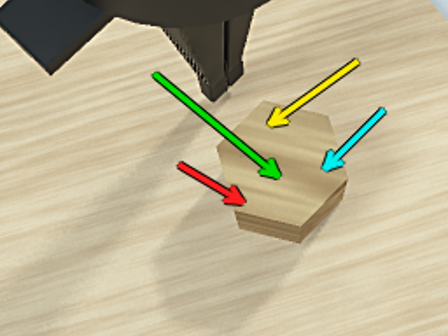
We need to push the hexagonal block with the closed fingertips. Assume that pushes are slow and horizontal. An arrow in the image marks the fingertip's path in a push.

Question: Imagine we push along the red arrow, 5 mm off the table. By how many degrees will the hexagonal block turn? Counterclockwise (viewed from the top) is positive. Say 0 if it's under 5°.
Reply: 16
